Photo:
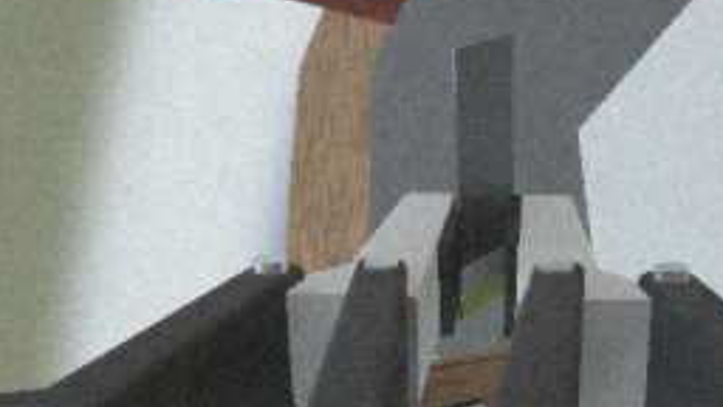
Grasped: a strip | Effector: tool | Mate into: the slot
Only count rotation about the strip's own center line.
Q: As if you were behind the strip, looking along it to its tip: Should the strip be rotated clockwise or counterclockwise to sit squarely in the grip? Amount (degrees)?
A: counterclockwise, 30°
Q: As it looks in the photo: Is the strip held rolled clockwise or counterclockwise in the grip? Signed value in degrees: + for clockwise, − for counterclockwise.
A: +30
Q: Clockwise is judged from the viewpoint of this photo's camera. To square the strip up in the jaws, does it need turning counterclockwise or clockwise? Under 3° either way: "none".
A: counterclockwise
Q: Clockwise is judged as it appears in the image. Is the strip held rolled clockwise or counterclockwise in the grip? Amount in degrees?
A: clockwise, 30°
